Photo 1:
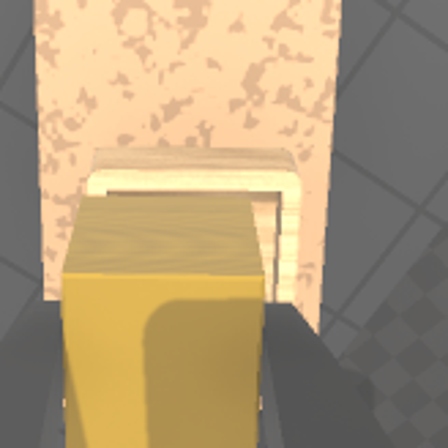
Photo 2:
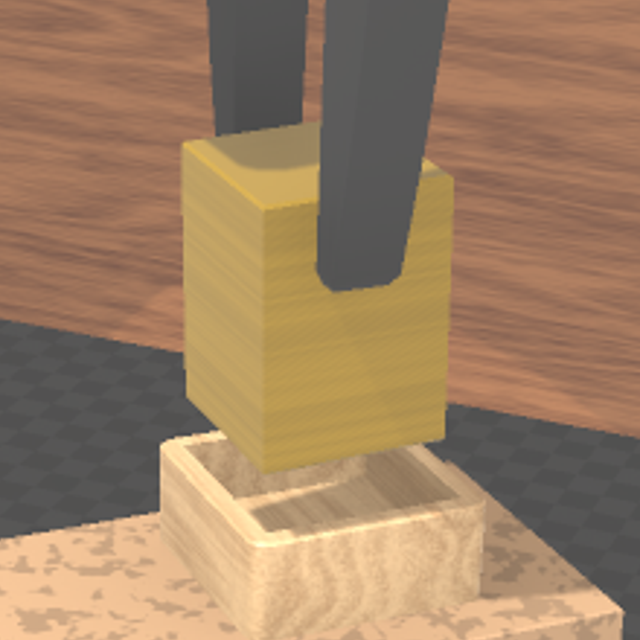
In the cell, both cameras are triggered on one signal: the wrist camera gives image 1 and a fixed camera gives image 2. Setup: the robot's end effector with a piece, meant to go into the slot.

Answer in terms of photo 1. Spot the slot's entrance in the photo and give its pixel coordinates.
(192,272)

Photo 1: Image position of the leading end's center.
(165,275)

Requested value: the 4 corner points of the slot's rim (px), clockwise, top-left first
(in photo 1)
(106,189), (283,190), (274,351), (108,349)

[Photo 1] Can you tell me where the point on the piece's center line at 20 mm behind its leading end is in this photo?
(163,323)

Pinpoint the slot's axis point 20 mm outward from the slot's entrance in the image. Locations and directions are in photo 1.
(194,321)

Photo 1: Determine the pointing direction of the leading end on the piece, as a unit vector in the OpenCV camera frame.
[0.03, -0.41, 0.91]

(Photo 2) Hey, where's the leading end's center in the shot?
(312,419)

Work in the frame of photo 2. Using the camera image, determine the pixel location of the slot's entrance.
(319,471)

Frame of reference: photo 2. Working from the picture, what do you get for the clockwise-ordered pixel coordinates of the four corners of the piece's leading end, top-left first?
(190,399), (356,367), (439,440), (265,475)

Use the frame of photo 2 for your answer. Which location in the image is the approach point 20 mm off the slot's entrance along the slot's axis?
(324,331)

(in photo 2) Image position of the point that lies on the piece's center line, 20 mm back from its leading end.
(314,275)

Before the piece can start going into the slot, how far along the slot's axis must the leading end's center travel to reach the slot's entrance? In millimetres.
10 mm

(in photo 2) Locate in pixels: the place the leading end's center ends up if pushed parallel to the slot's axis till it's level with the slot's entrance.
(310,489)

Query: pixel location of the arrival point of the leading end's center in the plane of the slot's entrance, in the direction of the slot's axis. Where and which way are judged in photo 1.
(165,252)

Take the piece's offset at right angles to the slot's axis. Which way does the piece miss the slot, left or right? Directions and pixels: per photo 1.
left

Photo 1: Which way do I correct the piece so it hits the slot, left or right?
right

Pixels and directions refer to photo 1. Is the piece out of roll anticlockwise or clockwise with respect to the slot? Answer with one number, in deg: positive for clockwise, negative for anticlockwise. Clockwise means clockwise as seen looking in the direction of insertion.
0

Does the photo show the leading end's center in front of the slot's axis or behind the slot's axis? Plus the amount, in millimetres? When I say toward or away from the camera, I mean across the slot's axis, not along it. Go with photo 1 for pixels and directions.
4 mm in front

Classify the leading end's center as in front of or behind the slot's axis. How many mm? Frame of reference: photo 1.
4 mm in front

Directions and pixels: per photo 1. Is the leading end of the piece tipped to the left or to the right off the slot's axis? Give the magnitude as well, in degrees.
0 deg
